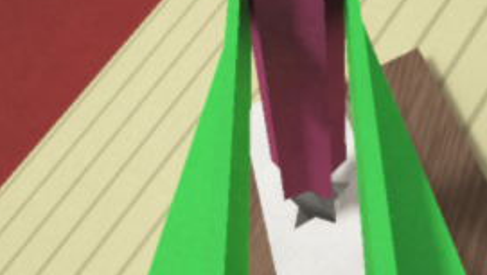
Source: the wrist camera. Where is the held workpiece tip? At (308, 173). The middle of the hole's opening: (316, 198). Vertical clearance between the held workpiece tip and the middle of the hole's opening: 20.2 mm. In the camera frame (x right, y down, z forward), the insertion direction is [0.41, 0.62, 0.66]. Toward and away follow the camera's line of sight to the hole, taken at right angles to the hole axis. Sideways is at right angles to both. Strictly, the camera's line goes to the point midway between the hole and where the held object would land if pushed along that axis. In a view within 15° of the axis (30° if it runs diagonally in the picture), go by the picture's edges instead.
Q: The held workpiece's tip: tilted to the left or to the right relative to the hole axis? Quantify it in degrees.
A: Left, 16°

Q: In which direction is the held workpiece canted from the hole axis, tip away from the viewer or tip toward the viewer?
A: Away

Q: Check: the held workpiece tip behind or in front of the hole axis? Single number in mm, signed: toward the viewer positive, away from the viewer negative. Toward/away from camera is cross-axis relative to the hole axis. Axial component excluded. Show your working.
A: Tip at (308, 173), hole at (316, 198)
Gap along the axis ≈ 20.2 mm
Pushed straight in, it lands at (334, 205)
Its miss has a component of 16.5 px toward the viewer
Scale that way ≈ 2.56 px/mm
Offset = 16.5 / 2.56 = 6.4 mm
=> 6.4

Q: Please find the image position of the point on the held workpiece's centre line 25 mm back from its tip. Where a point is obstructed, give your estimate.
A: (304, 126)

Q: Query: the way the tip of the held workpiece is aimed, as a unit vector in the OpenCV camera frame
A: [0.06, 0.65, 0.76]

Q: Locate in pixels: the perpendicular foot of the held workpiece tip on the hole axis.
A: (290, 166)
